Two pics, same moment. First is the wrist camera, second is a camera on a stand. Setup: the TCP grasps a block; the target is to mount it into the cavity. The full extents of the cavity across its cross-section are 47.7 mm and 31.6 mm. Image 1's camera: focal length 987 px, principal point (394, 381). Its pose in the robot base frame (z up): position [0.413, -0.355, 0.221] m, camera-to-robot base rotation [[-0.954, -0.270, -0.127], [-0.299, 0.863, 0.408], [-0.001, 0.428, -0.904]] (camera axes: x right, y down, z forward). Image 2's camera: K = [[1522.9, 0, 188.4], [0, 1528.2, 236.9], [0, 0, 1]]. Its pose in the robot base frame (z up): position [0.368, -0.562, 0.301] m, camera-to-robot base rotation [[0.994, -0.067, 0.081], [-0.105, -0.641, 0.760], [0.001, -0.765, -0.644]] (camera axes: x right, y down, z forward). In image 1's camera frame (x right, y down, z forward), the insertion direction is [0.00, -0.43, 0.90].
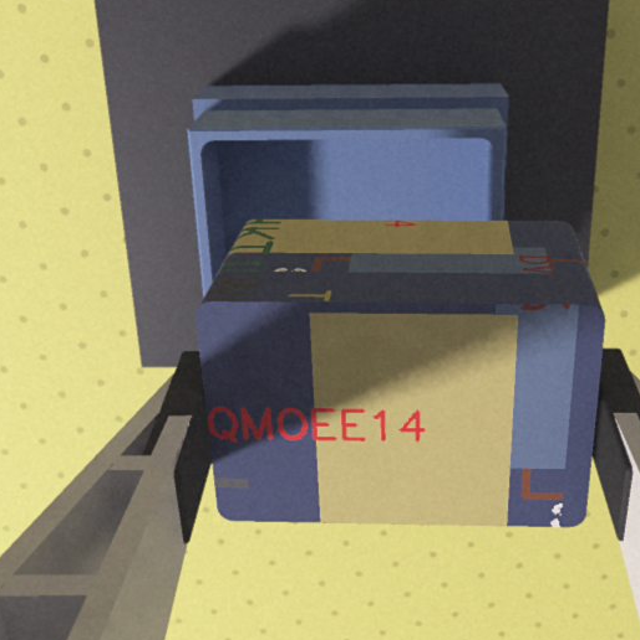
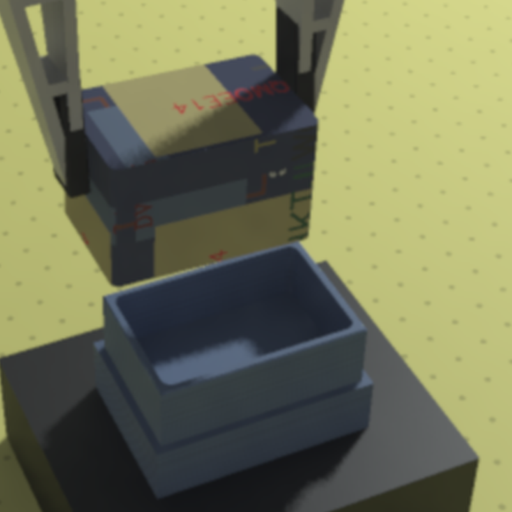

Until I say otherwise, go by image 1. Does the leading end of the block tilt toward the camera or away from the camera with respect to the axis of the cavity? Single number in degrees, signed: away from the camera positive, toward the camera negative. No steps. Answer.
-2.3
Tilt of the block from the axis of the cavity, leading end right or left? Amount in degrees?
Right, 2.3 degrees
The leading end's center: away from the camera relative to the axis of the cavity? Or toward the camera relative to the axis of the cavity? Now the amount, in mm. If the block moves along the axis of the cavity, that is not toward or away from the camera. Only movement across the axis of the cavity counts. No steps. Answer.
Away, 5 mm
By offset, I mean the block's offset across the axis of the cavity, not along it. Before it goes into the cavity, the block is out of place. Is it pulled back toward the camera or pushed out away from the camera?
Pushed out
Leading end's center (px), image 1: (407, 320)
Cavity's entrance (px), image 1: (349, 233)
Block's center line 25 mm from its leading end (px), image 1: (401, 401)
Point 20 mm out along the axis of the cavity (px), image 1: (343, 272)
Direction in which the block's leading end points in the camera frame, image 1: [0.04, -0.46, 0.89]
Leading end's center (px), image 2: (185, 223)
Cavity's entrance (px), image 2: (233, 311)
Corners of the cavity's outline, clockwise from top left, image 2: (111, 297), (294, 244), (356, 326), (165, 386)
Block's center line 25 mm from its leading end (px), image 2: (188, 128)
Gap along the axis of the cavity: 25 mm
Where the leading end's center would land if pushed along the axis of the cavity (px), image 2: (185, 307)
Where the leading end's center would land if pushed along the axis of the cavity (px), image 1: (405, 265)
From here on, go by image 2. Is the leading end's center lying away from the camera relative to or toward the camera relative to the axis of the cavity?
Away
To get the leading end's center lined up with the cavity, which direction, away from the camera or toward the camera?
Toward
